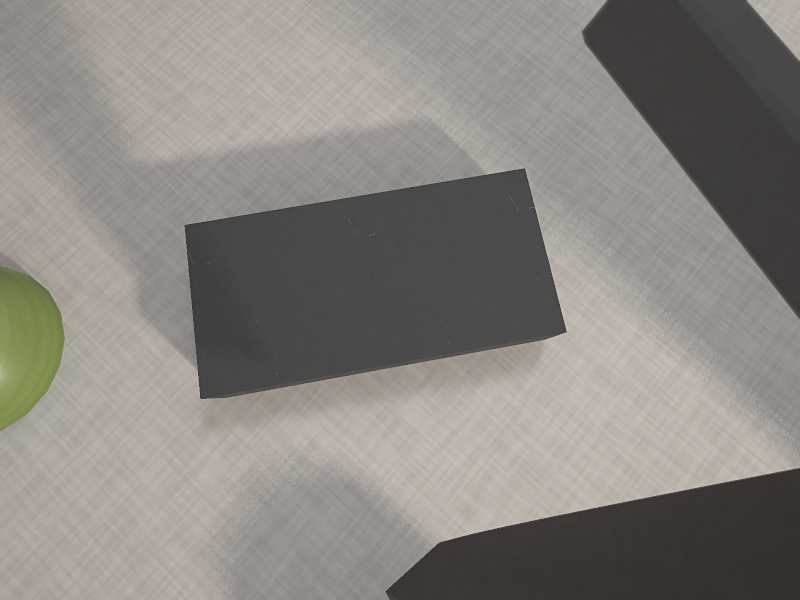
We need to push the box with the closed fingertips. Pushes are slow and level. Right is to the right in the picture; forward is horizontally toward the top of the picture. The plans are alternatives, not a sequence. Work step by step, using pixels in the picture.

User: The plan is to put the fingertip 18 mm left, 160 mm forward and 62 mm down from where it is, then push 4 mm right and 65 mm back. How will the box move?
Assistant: Center of mass: (373, 285)
Path: (368, 132) to (376, 269)
Looking along the push, its line passes 2 mm left of the center of mass.
That leaves almost no lever to turn it.
Answer: It slides along with almost no turn.

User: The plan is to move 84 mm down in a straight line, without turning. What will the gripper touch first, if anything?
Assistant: Path of the gripper's tip: (416, 574) to (408, 495)
Height above the table: 67 mm to -17 mm
After 65 mm, a finger hits the table at (422, 496).
Answer: The table
